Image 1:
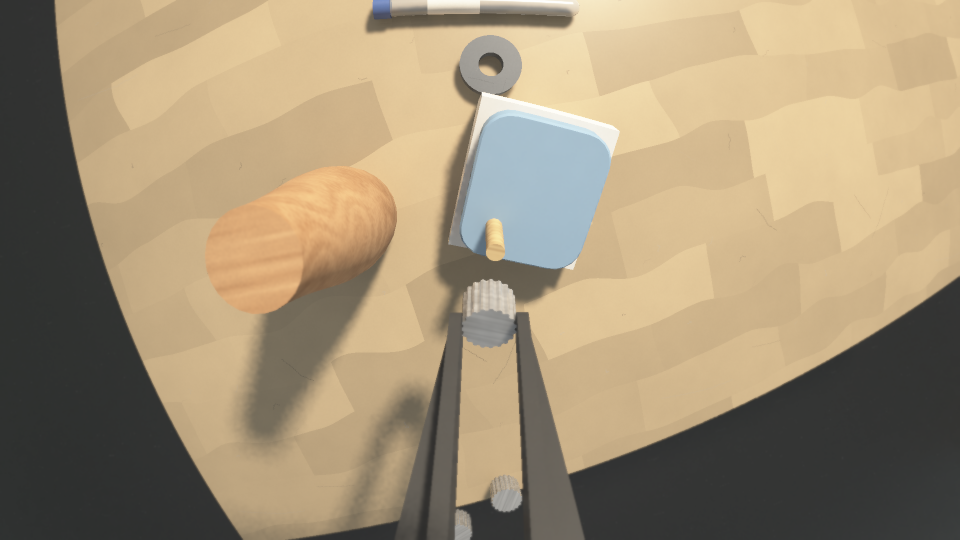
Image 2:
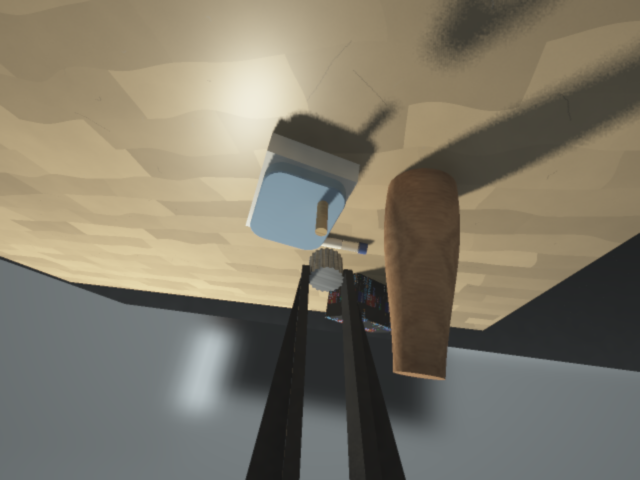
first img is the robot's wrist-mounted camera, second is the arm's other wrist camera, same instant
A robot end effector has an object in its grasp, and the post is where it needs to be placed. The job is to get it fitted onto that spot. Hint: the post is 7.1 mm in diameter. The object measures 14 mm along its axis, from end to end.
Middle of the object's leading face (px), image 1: [488, 299]
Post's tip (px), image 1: [495, 252]
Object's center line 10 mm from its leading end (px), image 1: [488, 320]
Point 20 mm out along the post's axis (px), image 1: [497, 279]
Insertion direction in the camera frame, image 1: [0.00, -0.48, 0.88]
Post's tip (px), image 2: [321, 232]
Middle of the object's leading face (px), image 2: [325, 260]
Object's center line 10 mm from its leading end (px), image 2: [325, 274]
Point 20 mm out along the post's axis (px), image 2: [319, 258]
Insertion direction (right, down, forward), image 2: [0.05, -0.74, 0.68]
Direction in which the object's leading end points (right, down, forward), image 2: [0.01, -0.62, 0.79]
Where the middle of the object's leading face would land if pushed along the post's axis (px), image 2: [327, 226]
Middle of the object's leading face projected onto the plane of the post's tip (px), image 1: [487, 264]

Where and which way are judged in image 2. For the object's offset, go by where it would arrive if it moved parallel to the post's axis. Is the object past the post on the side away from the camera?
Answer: No

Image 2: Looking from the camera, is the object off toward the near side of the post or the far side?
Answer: Near side

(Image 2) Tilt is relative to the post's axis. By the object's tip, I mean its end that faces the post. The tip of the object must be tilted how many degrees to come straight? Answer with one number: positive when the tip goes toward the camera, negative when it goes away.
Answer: +9°

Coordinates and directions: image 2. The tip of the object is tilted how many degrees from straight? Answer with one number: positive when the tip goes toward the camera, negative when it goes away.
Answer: -9°

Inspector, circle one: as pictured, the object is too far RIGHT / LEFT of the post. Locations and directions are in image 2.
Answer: Right

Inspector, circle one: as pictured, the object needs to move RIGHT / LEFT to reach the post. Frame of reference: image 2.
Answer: Left
